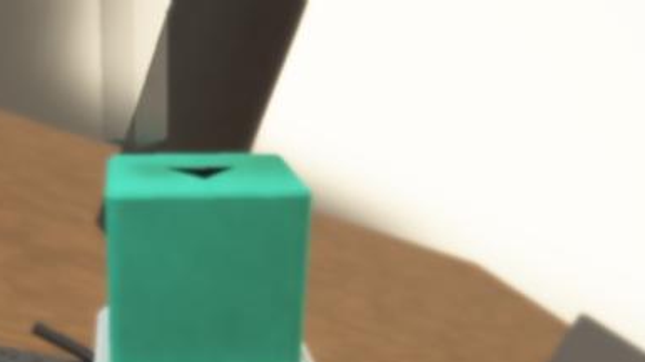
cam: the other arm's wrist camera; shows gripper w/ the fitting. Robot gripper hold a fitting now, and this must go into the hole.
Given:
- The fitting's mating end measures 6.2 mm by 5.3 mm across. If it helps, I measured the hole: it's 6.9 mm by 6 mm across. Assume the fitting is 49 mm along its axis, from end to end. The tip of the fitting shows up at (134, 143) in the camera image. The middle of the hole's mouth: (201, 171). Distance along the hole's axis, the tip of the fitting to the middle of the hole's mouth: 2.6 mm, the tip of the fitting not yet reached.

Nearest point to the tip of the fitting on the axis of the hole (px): (202, 143)
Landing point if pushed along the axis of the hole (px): (135, 170)

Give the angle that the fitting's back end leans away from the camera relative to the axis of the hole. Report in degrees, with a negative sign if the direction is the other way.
-1.0

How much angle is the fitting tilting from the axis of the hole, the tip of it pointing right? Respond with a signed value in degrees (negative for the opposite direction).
0.0

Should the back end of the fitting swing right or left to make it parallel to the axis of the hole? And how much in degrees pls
0.0°
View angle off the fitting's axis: 79.8°
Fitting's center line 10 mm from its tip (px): (133, 29)

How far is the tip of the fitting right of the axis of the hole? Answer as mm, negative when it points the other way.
-6.4

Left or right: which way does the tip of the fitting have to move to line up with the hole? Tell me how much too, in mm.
Right, 6.4 mm

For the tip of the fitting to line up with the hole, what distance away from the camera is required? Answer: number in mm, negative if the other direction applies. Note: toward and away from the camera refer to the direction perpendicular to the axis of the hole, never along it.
-0.3

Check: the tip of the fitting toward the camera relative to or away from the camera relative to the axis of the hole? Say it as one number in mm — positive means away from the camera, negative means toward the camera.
0.3
